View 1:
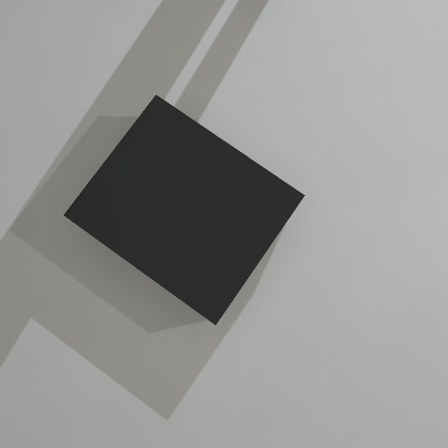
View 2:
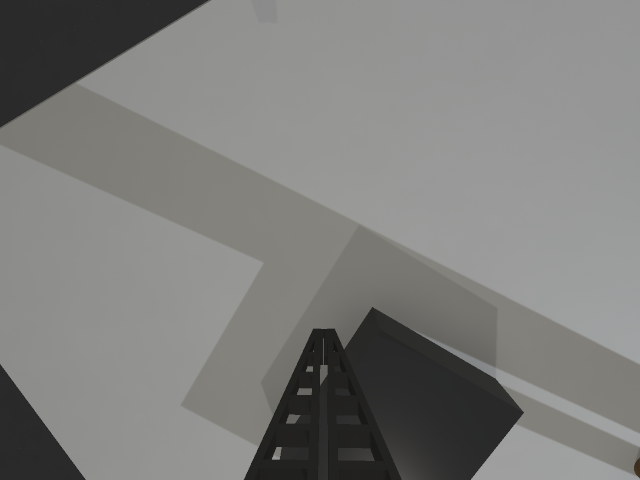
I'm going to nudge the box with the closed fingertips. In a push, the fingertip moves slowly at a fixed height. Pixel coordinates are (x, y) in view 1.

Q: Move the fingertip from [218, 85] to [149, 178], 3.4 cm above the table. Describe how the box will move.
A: It slides, and turns counterclockwise by about 25° (seen from above).
